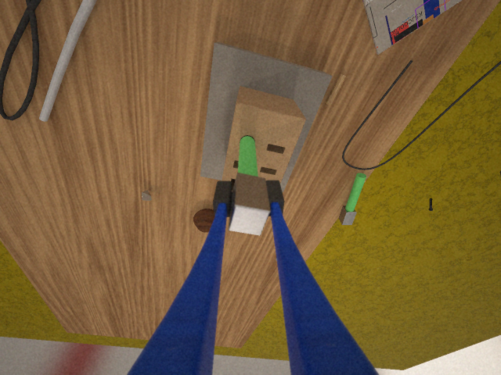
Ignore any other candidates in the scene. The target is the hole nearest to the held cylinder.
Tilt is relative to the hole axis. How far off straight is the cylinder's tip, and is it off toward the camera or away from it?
2.5°, away from the camera
